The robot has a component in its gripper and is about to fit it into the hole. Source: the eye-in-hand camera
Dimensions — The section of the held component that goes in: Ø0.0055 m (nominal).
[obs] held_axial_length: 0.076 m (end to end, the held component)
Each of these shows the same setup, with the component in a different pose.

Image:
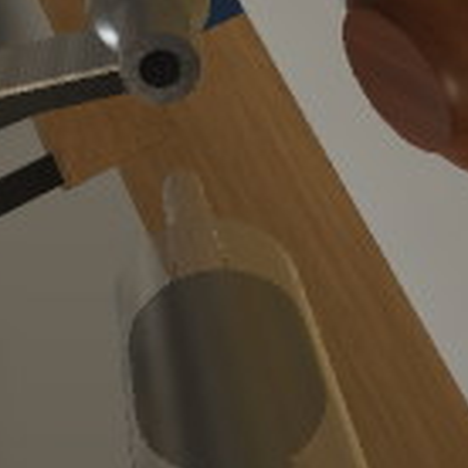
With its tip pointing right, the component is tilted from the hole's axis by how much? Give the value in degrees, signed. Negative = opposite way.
-1.7
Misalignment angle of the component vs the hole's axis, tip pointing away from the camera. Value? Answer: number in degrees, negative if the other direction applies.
-1.6

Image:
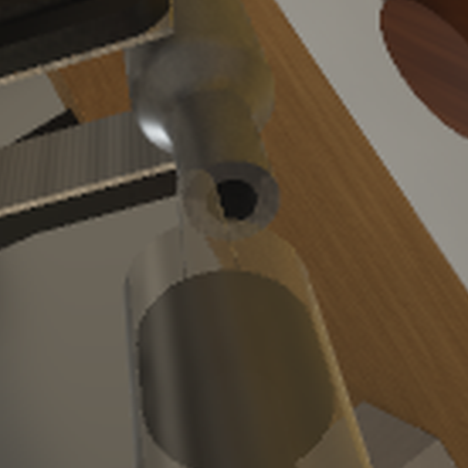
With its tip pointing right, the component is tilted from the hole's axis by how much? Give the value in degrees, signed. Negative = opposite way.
1.1
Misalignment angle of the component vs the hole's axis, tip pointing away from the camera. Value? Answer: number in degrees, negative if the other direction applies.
2.2

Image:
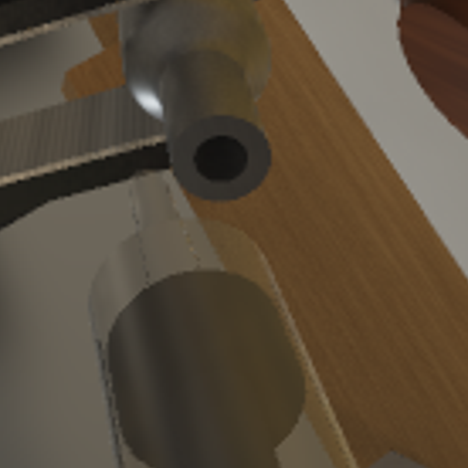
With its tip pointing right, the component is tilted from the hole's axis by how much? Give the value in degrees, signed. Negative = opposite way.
-7.0
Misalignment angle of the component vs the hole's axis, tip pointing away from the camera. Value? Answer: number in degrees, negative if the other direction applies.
-1.6

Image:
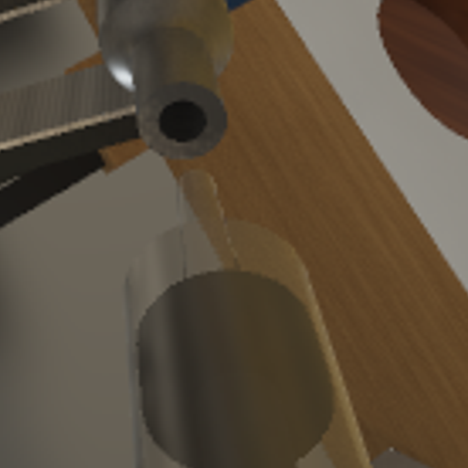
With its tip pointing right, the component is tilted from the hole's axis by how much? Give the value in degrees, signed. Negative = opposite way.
0.0
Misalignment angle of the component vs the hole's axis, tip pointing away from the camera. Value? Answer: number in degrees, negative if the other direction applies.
0.0

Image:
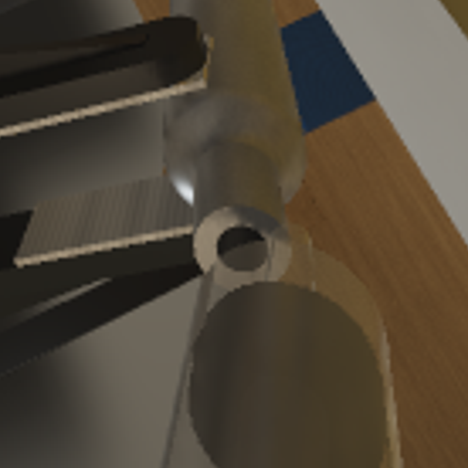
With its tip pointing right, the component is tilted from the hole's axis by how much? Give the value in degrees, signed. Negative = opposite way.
6.9
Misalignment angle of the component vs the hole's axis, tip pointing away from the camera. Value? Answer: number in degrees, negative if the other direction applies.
6.8

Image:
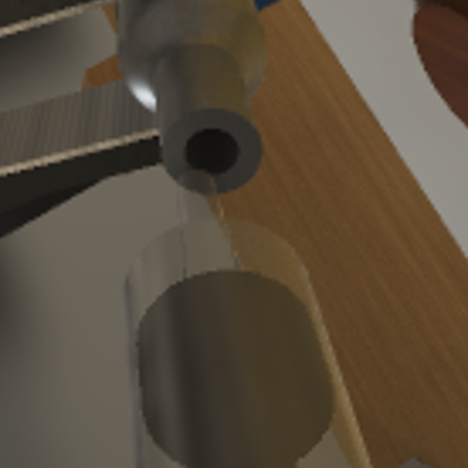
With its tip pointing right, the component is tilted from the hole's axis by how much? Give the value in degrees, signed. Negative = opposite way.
-1.5

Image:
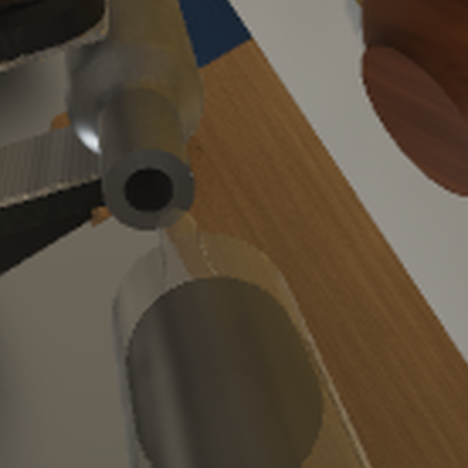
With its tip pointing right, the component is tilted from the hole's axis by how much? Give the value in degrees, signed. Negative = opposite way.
-3.2
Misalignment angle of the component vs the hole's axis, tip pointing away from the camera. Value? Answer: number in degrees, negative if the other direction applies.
6.2

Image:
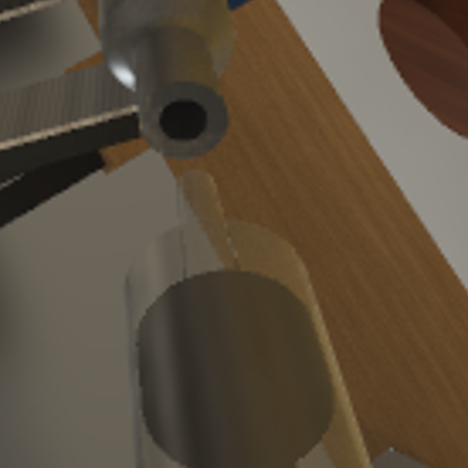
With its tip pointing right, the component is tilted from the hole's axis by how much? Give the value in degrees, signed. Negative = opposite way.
0.0
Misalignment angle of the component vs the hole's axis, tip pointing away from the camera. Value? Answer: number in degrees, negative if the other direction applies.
0.0
